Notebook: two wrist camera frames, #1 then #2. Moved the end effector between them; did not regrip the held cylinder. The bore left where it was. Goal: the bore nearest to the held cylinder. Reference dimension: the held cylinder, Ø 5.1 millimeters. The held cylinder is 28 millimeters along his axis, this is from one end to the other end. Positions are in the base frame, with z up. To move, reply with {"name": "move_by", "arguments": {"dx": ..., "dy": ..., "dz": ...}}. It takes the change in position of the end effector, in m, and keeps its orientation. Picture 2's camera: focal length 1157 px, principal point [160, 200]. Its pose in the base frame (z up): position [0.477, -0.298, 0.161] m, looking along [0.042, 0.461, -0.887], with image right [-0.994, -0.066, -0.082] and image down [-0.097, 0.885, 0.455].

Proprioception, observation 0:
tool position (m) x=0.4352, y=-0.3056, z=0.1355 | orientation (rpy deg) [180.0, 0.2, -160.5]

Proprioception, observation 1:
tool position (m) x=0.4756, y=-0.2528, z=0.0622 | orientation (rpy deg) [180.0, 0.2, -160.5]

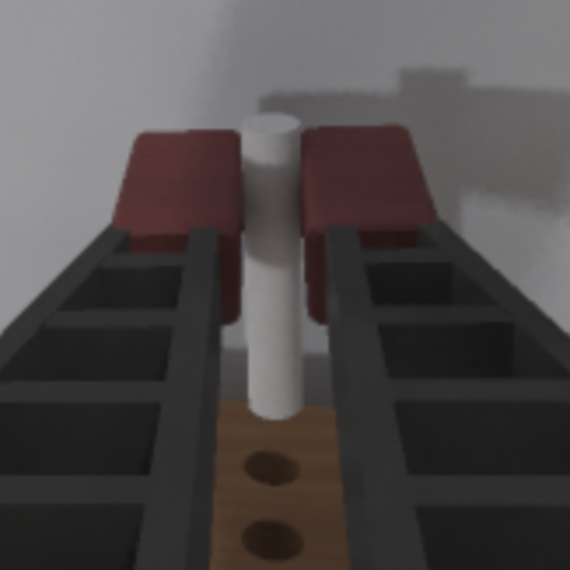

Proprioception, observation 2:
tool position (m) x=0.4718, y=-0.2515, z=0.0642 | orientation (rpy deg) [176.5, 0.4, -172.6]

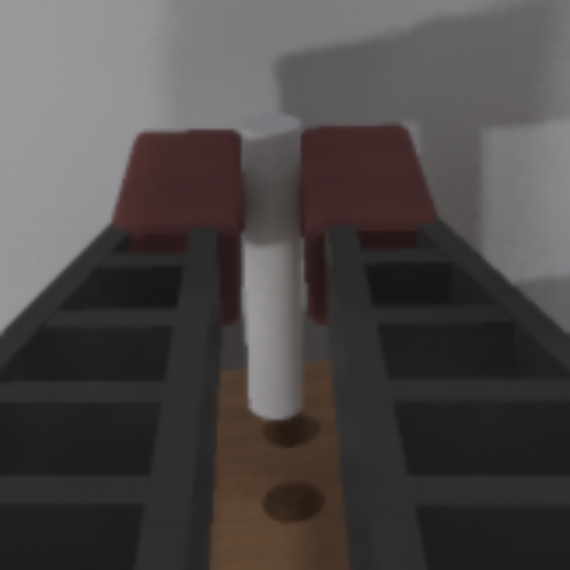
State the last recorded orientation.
[176.5, 0.4, -172.6]
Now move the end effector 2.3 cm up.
{"name": "move_by", "arguments": {"dx": 0.0000, "dy": 0.0000, "dz": 0.0230}}
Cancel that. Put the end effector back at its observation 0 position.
{"name": "move_by", "arguments": {"dx": -0.0366, "dy": -0.0541, "dz": 0.0713}}
